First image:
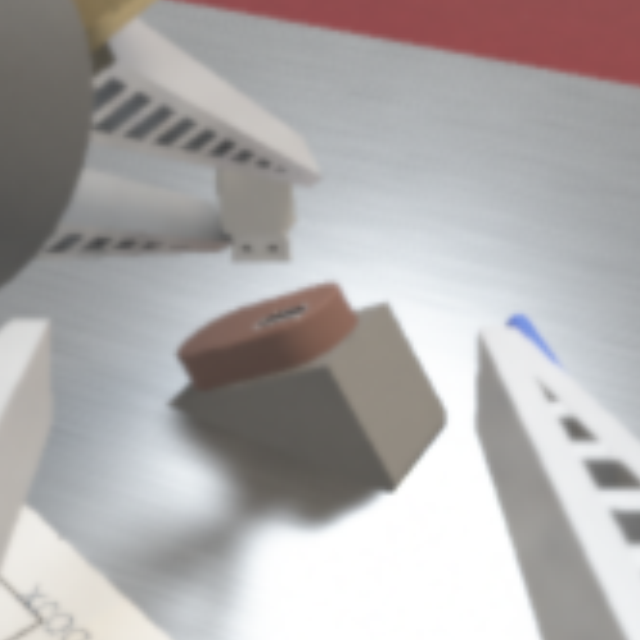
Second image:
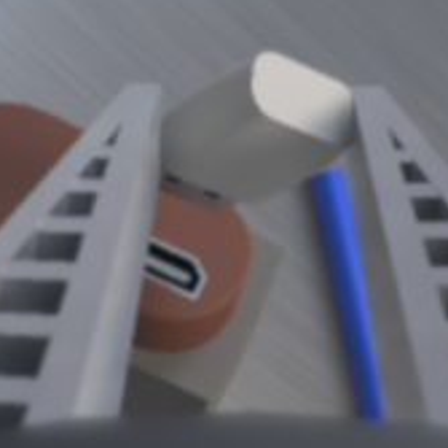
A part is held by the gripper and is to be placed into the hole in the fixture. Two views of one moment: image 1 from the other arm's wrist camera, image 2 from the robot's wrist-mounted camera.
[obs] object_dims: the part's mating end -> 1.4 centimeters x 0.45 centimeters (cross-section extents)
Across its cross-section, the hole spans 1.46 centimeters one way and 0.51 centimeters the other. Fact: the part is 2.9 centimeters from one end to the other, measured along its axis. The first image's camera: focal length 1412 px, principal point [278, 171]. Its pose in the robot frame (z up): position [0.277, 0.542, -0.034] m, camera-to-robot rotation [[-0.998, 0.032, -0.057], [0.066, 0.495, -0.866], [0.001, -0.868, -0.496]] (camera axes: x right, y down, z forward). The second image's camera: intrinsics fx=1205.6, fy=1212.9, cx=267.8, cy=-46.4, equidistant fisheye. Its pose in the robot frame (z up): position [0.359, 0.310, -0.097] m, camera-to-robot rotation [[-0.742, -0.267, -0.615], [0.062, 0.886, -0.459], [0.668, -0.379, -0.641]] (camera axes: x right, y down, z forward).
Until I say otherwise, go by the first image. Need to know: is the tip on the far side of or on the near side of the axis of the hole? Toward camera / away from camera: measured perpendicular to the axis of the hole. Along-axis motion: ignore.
far side

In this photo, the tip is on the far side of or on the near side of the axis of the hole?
far side

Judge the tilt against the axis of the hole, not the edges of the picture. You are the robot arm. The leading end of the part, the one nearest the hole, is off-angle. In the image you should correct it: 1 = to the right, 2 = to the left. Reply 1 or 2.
1

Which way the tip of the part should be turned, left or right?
It should be turned to the right.

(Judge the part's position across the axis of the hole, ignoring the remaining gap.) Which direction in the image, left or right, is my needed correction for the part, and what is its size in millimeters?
Left, 3 mm

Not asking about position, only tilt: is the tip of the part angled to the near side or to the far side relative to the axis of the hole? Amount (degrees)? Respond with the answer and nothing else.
19° to the far side

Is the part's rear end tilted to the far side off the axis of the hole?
no

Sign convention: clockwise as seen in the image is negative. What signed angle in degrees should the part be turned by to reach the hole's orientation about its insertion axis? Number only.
-22

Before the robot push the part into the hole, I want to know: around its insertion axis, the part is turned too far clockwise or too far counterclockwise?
Too far counterclockwise

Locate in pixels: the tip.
[263, 259]

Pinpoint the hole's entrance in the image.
[283, 315]

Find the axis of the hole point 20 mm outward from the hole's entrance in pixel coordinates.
[242, 243]

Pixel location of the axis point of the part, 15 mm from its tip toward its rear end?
[256, 203]

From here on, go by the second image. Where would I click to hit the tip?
[176, 182]

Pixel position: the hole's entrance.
[153, 259]

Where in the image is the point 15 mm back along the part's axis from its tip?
[241, 142]

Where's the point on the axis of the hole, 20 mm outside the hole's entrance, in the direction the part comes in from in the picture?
[172, 176]

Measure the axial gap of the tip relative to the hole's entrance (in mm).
14

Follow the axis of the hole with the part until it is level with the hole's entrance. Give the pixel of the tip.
[163, 238]

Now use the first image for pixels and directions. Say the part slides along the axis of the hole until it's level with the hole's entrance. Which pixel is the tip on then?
[290, 307]
